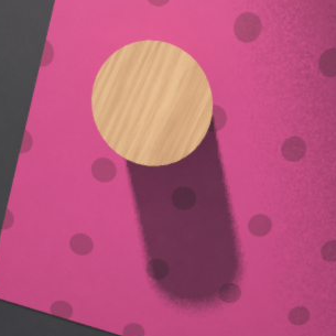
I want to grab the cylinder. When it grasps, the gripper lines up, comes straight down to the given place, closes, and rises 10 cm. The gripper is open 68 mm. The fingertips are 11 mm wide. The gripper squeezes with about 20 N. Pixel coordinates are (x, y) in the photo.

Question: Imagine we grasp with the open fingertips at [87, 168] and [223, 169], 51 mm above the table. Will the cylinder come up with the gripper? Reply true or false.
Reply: false
